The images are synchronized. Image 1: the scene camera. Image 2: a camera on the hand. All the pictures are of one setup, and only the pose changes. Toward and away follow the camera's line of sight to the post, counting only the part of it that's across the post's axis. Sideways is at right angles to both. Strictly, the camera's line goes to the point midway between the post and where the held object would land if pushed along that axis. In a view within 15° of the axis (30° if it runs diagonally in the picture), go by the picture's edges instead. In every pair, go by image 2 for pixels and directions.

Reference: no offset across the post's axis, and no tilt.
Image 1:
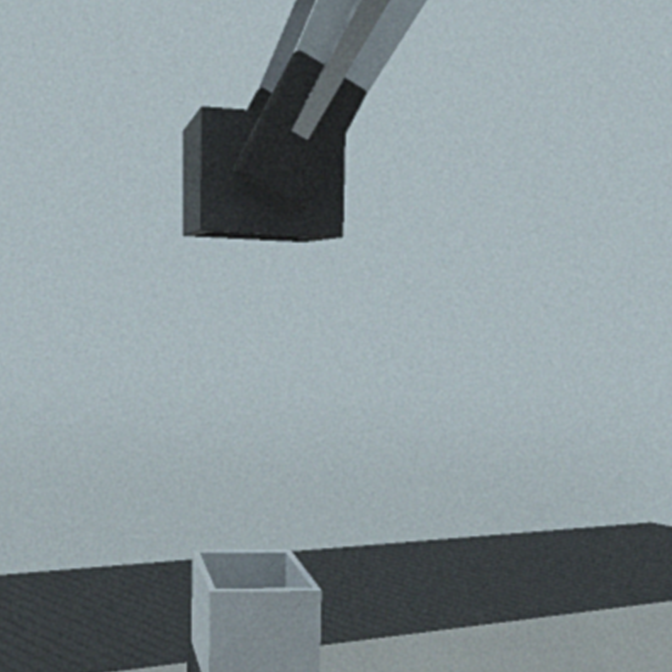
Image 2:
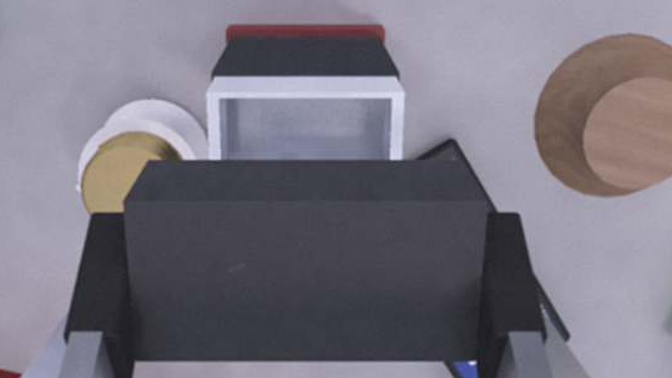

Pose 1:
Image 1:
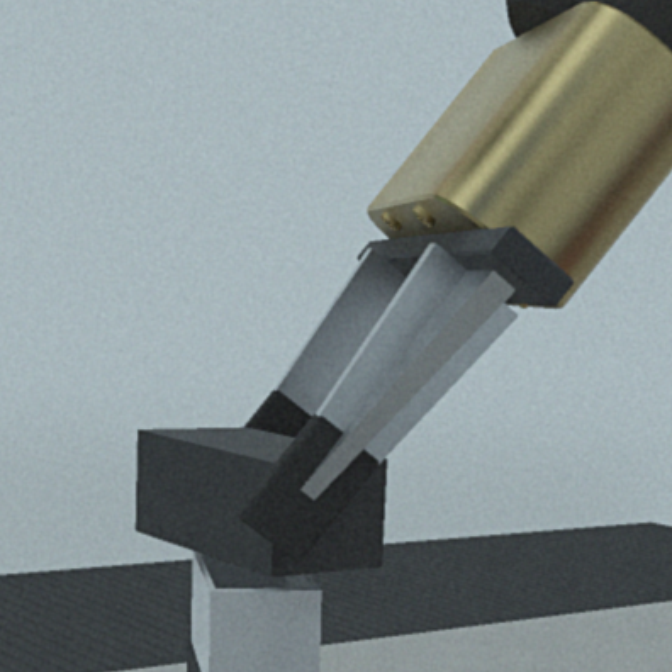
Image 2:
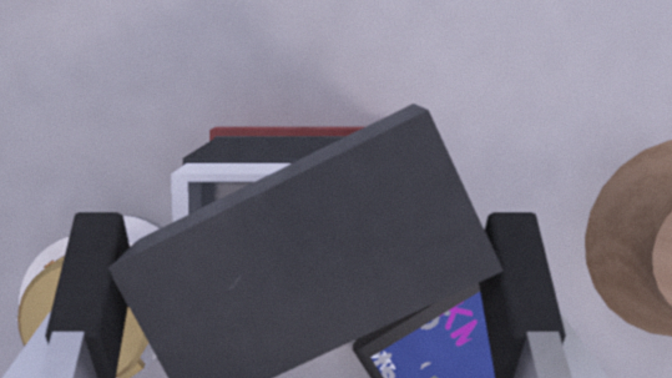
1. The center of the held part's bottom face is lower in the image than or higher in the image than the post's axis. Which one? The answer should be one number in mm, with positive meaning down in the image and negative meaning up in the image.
+0.3
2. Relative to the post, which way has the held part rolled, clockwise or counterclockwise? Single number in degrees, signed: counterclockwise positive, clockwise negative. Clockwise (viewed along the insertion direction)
+26
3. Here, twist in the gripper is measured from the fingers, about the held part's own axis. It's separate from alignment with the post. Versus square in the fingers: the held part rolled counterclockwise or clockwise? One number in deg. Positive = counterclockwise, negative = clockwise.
+26
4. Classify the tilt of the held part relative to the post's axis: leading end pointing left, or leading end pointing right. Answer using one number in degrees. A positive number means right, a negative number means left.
+1
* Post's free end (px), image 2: [307, 234]
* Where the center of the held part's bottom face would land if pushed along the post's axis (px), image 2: [307, 235]

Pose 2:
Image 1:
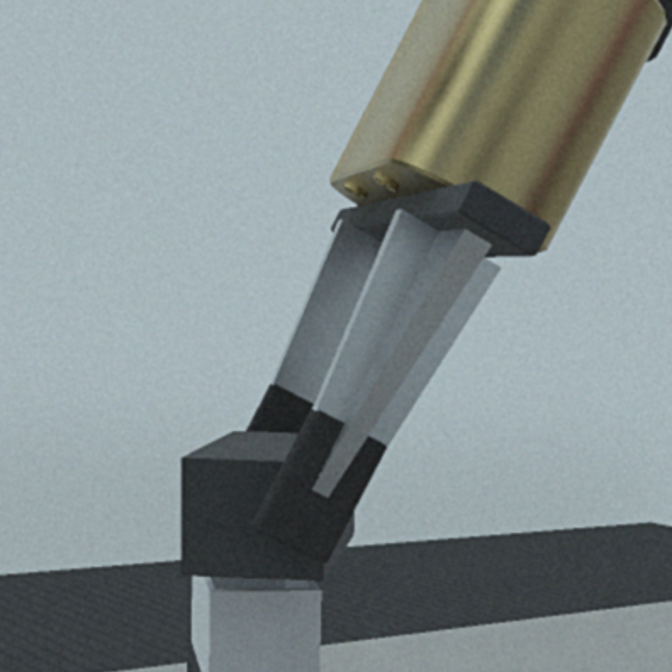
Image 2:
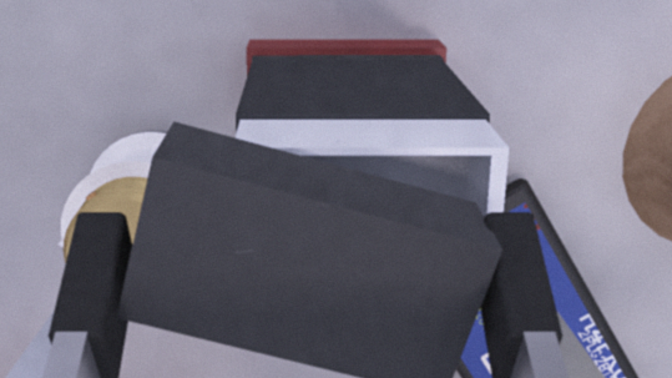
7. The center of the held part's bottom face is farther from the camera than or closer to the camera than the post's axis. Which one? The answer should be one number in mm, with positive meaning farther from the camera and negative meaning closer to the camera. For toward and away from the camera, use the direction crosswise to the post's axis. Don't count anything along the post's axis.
+1.7
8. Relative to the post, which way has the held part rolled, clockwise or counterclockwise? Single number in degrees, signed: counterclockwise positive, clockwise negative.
-16
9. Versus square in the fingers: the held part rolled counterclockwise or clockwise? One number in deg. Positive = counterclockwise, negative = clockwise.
-16
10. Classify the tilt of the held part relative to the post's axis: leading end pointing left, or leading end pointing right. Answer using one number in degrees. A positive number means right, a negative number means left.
0
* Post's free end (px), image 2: [369, 206]
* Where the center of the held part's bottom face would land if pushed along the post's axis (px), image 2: [306, 222]

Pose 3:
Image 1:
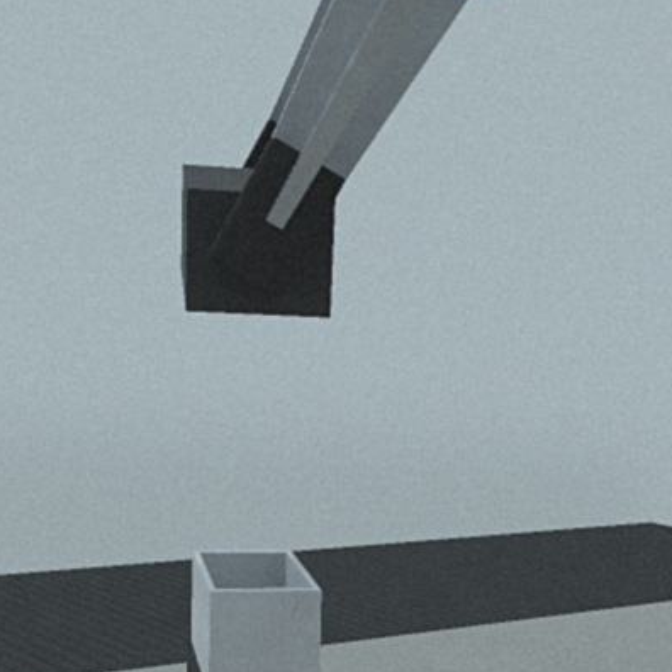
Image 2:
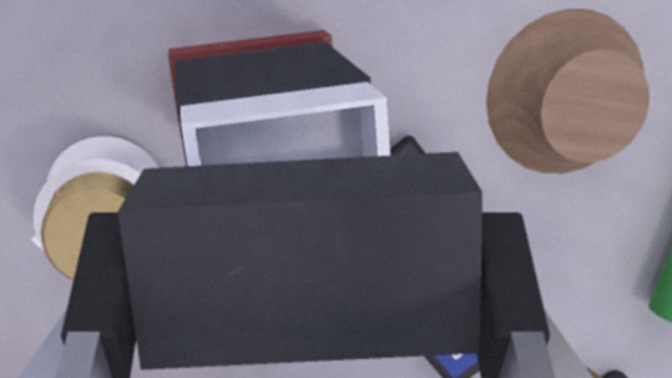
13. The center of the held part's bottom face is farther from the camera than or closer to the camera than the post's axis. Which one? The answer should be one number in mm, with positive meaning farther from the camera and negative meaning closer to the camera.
-2.9
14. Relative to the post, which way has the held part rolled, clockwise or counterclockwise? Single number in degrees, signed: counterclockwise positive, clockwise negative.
-3
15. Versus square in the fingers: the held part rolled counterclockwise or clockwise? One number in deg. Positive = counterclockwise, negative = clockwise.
+3
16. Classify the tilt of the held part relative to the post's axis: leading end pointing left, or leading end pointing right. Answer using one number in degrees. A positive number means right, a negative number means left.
+8
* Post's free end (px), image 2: [289, 155]
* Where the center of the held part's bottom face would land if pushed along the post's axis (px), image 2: [270, 151]
